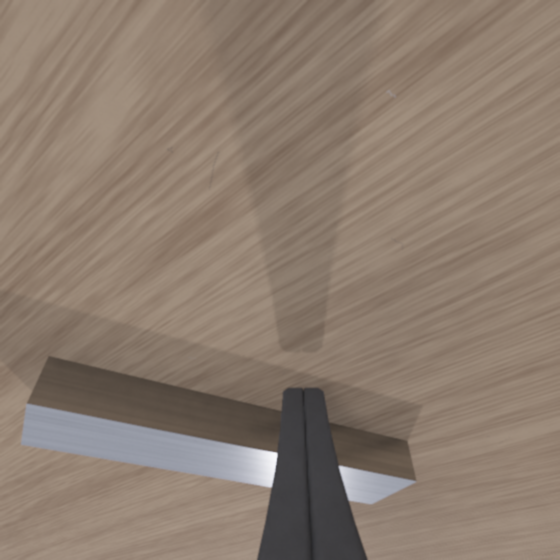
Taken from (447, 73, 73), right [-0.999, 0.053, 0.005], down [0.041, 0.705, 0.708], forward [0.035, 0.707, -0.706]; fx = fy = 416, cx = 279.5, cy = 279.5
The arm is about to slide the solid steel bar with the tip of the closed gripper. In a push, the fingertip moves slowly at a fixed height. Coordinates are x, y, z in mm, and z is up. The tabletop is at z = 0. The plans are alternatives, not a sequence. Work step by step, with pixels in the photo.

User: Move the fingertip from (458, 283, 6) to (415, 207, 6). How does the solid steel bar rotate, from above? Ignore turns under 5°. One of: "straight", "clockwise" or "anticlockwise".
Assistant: Center of mass: (237, 442)
Path: (280, 493) to (394, 414)
Looking along the push, its line passes 42 mm right of the center of mass.
Pushing on the right turns it counterclockwise.
Answer: anticlockwise

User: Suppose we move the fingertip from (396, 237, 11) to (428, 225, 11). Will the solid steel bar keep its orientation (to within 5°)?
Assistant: Center of mass: (237, 442)
Path: (436, 464) to (352, 452)
Looking along the push, its line passes 11 mm right of the center of mass.
The fingertip meets that side 81° from head-on, so it slides along it, and the force ends up near the center of mass.
Answer: Yes.

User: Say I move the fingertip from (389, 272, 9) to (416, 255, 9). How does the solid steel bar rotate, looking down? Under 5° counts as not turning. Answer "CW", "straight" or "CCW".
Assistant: Center of mass: (237, 442)
Path: (433, 488) to (375, 475)
The line of the push goes through the center of mass.
That leaves almost no lever to turn it.
Answer: straight
